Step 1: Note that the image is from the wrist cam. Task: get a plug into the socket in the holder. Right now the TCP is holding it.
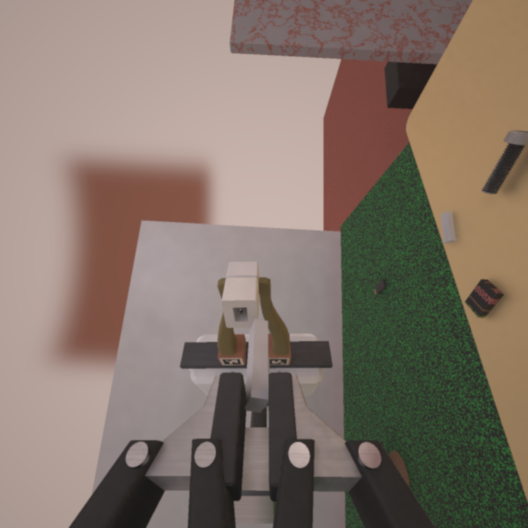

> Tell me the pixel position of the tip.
(258, 325)

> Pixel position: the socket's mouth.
(240, 314)

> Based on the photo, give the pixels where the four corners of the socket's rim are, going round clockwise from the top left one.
(232, 307), (246, 307), (248, 321), (234, 321)

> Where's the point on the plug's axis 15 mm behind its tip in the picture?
(257, 362)

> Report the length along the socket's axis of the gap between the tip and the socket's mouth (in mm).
2.3

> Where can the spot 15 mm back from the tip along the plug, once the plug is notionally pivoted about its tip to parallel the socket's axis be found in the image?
(257, 362)

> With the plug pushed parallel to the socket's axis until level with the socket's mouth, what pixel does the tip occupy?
(258, 320)

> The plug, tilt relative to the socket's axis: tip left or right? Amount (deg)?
0°

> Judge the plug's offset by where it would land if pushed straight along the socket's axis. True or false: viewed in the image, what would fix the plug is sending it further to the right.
False

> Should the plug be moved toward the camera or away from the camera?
toward the camera

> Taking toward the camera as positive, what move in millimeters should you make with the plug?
2.9 mm

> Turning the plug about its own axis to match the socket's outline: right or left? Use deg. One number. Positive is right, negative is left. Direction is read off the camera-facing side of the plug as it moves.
-19

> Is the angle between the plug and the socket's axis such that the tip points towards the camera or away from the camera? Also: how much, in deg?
0°

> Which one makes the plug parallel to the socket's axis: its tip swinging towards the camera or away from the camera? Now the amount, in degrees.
0°

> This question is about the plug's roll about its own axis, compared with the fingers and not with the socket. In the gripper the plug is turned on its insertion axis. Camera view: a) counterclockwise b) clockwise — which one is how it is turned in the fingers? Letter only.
b

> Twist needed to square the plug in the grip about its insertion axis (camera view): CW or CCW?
CCW
